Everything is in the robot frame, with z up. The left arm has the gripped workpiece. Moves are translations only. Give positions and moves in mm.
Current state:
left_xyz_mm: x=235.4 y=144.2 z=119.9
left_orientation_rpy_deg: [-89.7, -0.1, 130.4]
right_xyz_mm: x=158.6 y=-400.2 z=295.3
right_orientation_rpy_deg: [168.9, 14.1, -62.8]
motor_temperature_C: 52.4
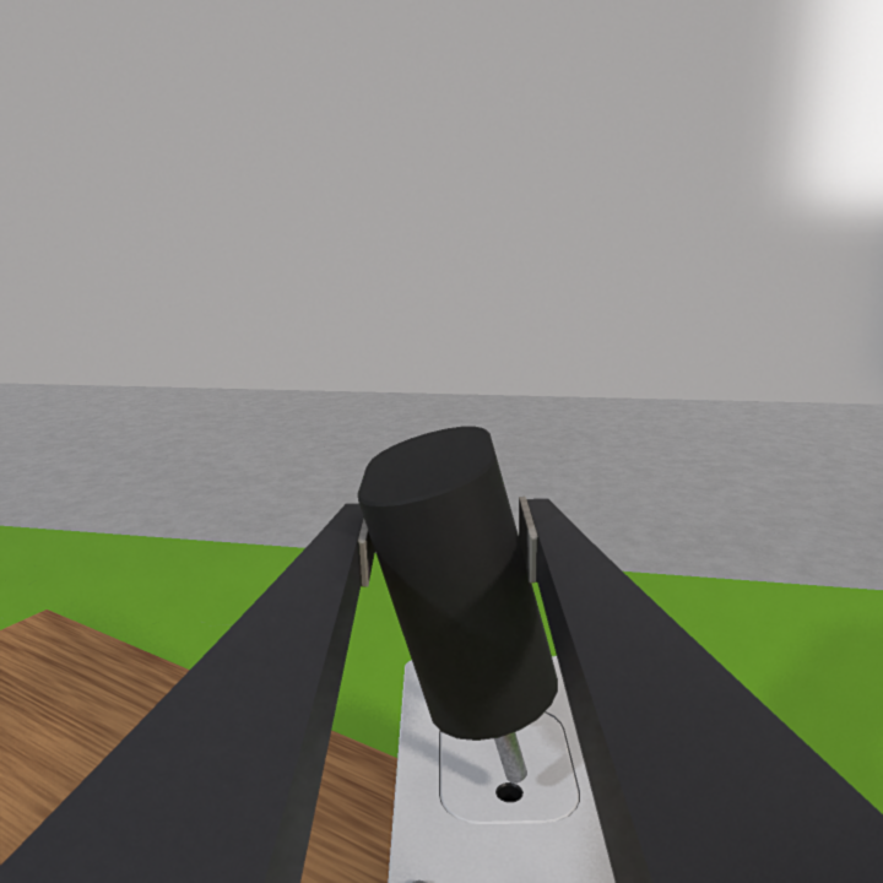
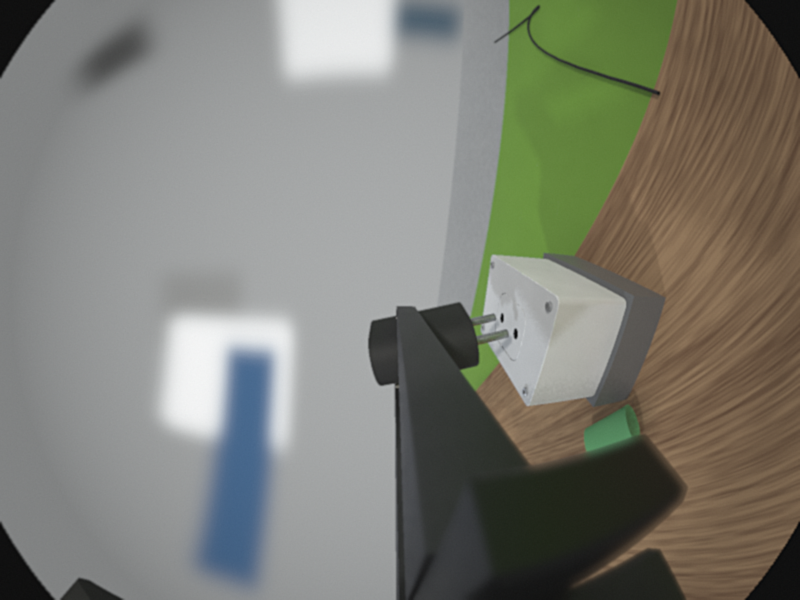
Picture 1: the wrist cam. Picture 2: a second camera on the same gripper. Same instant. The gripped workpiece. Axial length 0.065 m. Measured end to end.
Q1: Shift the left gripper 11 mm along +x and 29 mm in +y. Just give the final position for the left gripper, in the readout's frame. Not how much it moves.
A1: x=246.4 y=173.2 z=119.9
